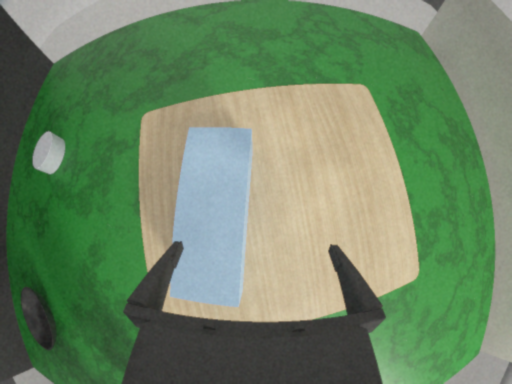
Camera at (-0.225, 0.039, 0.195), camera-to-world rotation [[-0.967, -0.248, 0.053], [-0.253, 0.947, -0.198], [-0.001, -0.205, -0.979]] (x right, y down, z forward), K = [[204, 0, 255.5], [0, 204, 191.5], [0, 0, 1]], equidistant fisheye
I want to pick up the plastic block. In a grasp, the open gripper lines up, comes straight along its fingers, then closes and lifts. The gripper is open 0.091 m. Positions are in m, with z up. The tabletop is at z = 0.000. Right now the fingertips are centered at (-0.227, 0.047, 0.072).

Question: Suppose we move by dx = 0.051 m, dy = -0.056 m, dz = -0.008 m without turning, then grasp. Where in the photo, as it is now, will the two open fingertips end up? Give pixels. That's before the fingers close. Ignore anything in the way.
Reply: (151, 151) and (270, 150)

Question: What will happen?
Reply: The fingers miss it, and close on air.
